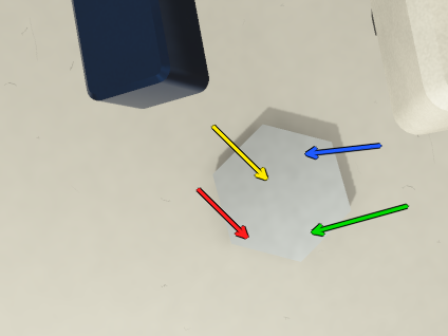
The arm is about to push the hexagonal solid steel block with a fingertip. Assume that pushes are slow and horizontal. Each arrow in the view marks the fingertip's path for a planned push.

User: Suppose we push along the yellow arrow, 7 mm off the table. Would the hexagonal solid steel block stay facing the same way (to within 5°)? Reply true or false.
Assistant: true
